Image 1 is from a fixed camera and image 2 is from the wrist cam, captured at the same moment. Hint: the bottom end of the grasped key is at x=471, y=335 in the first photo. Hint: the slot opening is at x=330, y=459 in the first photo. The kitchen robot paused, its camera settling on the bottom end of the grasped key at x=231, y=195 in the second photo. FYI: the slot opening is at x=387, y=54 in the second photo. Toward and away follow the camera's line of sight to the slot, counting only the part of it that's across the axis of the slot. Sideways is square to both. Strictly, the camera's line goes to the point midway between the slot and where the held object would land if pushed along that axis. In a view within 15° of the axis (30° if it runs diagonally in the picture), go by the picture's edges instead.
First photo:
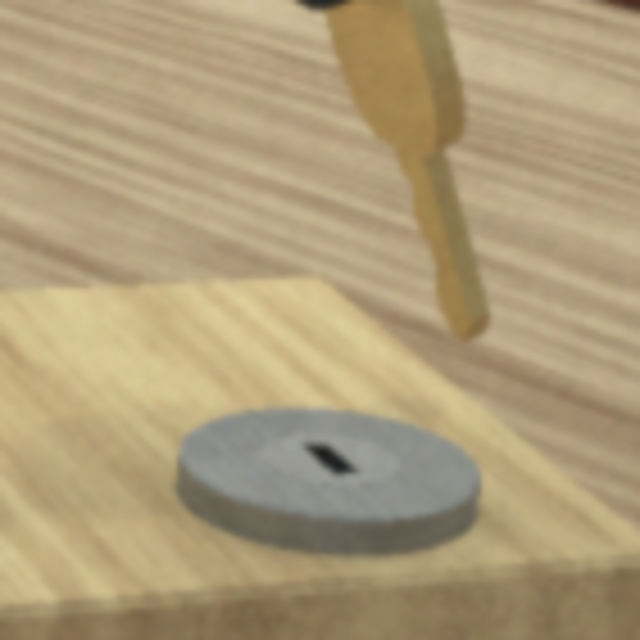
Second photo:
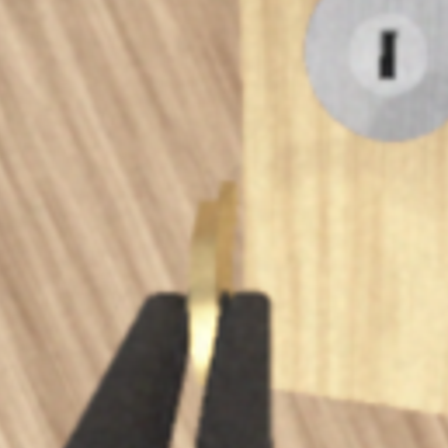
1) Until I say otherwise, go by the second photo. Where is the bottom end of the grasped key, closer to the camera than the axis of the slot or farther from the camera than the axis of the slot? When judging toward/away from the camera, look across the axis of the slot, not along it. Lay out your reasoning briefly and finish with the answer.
The second photo: tip at x=231, y=195, slot at x=387, y=54
The first photo: tip at x=471, y=335, slot at x=330, y=459
Let g be the gap along the axis, d the offset away from the second photo's camera, and s the offset downward in the second photo
s ≈ 8.0 mm
In the second photo it looks 38.1 mm out along the axis: 0.27 g + 0.96 d - 0.08 s = 38.1
In the first photo it looks 15.6 mm out along the axis: 0.94 g + 0.3 d + 0.19 s = 15.6
Solving: g = 2.3 mm, d = 39.7 mm
=> farther

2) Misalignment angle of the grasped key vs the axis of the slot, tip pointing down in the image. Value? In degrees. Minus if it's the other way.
-17

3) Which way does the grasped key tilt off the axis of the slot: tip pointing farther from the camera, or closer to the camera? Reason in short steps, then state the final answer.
Tip at x=231, y=195
30 mm back along its center line: x=217, y=270
If it were straight, that would be at x=158, y=241
The difference has a component of 29.9 px closer to the camera
At about 5.32 px/mm, that's 29.9 / 5.32 = 5.6 mm
Its rear end leans asin(5.6 / 30) = 11° that way, so its tip points farther from the camera
=> farther
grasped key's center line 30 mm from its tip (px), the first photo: x=403, y=91
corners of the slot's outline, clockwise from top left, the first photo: x=300, y=445, x=327, y=443, x=361, y=473, x=333, y=475
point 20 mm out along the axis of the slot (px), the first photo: x=347, y=278
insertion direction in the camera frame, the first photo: [-0.08, 0.96, 0.28]
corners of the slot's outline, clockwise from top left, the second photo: x=380, y=29, x=397, y=30, x=395, y=80, x=378, y=79
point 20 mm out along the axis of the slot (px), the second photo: x=356, y=69
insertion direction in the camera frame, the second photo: [0.29, -0.25, 0.92]
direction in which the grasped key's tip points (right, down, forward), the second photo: [-0.02, -0.40, 0.92]
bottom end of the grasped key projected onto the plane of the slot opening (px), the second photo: x=236, y=192
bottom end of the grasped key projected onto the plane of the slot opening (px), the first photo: x=469, y=356

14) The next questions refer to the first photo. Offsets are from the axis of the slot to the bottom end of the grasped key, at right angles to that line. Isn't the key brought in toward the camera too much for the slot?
No

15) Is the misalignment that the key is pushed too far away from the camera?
Yes

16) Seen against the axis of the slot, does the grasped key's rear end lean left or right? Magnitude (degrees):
left, 20°

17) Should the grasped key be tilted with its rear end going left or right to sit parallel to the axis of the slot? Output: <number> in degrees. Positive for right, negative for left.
20
